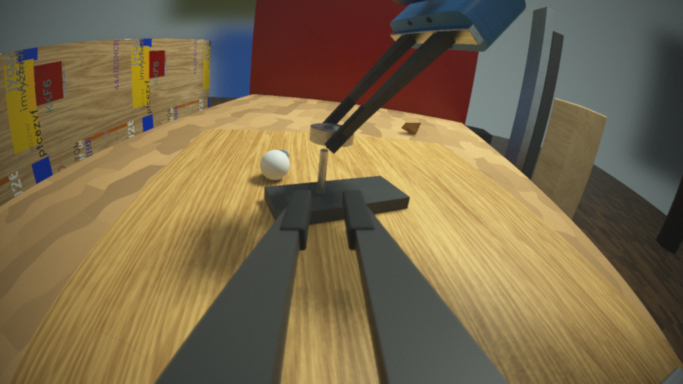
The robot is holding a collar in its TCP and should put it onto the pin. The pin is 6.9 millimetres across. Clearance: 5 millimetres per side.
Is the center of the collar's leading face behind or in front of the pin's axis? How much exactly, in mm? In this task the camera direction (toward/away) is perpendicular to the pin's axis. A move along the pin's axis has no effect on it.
Unclear from this view: somewhere between 2 mm in front and 10 mm behind. A closer look or another angle would help.
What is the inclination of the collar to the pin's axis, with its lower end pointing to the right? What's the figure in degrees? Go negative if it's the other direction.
0
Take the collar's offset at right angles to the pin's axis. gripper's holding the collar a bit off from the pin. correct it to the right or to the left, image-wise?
to the left
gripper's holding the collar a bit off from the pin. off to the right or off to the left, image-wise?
to the right
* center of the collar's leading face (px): [331, 141]
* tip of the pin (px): [324, 149]
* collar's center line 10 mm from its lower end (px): [332, 128]
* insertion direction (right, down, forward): [-0.11, 0.90, 0.43]
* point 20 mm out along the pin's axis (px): [326, 125]
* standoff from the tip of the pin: 7 mm
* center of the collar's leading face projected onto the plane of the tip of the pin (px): [330, 149]
